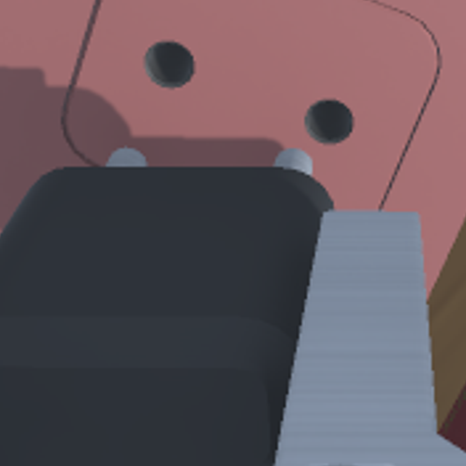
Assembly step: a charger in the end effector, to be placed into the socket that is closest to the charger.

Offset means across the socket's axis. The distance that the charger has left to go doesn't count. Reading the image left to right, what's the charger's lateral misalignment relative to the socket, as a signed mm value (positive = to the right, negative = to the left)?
-2.3 mm

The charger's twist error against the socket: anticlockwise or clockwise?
The twist error is anticlockwise.

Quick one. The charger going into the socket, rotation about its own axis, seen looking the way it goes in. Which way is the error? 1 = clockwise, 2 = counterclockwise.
2

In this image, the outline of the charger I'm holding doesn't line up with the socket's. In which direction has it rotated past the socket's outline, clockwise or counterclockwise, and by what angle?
Counterclockwise, 22.3°.

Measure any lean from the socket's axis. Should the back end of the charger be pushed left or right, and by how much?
Right, 2.8°

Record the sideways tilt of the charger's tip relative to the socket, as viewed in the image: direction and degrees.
Right, 2.8°

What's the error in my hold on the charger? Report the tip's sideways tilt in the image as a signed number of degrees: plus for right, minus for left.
2.8°

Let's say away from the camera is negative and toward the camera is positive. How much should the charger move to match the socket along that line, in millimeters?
+8.8 mm

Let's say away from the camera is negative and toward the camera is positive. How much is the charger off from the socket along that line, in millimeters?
-8.8 mm
